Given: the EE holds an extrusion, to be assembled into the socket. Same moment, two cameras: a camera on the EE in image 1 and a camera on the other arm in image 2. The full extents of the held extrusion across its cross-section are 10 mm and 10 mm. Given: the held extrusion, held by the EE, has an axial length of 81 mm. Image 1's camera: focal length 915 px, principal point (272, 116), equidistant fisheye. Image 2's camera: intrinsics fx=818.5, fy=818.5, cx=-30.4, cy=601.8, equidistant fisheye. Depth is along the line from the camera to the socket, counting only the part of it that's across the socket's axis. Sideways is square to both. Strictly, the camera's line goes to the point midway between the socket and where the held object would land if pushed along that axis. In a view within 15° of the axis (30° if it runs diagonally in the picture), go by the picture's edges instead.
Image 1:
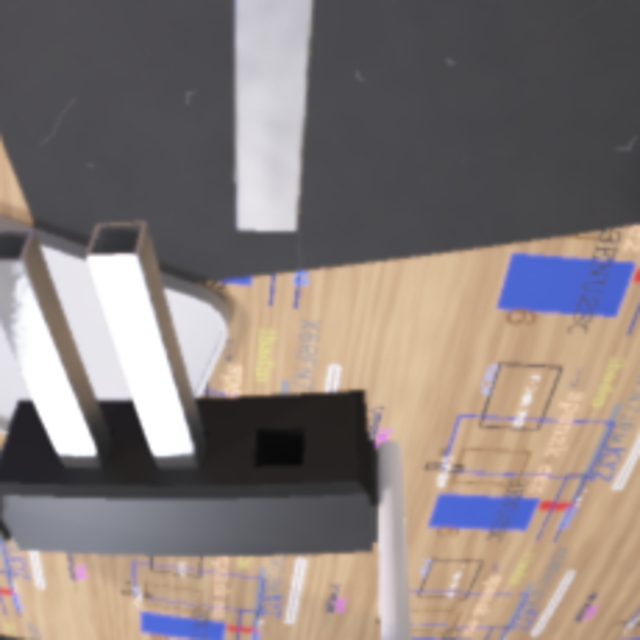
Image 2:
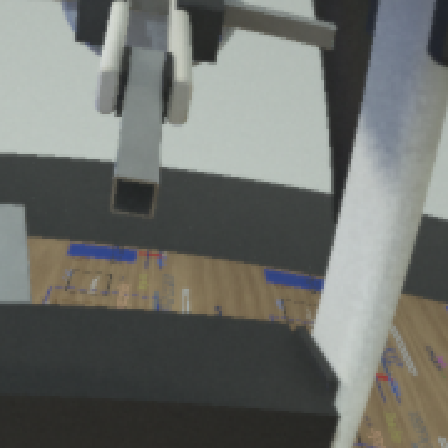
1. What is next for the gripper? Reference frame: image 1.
Swing the extrusion's rear end 7° left and 15° to the far side, pivoting on its tip. Shift the extrusion 5.9 mm left and 6.5 mm to the far side. Then guide it straight in.
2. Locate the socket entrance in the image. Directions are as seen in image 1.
(279, 446)
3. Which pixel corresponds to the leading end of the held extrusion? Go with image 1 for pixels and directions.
(267, 206)
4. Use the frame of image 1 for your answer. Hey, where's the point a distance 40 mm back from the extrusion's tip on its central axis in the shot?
(273, 18)
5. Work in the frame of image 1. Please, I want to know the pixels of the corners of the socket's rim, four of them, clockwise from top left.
(257, 429), (304, 427), (303, 465), (253, 467)
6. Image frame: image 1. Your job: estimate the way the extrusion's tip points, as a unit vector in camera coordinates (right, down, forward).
[-0.02, 0.71, 0.71]
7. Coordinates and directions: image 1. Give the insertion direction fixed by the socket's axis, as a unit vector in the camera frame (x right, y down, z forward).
[0.13, 0.85, 0.51]
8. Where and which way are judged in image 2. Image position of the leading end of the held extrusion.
(133, 197)
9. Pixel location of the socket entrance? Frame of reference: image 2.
(147, 377)
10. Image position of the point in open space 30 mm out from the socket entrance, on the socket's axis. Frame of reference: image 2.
(123, 292)
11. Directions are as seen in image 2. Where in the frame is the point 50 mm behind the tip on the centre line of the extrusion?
(142, 105)
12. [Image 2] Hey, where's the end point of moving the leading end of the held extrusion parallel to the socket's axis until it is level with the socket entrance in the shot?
(198, 350)
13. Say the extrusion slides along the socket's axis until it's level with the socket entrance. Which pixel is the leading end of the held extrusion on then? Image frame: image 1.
(310, 464)
